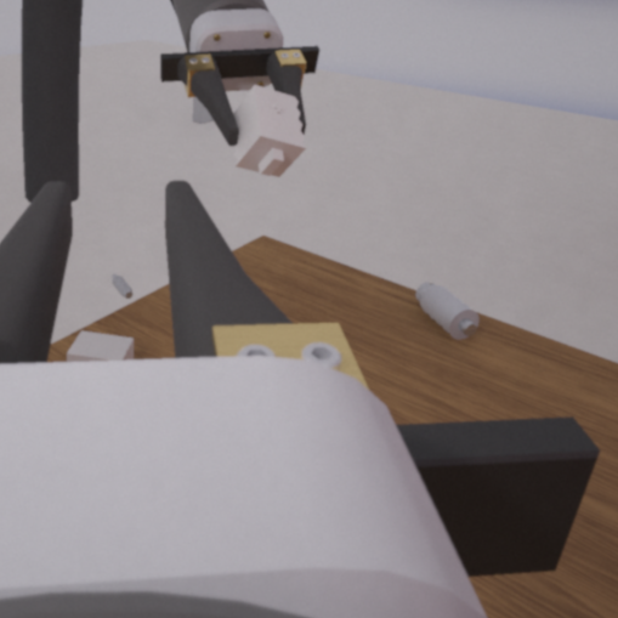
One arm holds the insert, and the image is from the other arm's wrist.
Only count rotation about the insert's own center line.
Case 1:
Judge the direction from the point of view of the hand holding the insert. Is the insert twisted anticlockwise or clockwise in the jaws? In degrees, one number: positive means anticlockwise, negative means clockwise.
+20
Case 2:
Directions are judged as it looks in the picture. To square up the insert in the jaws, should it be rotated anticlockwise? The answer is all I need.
yes
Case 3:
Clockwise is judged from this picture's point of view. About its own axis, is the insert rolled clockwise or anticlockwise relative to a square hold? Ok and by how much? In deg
20 deg clockwise
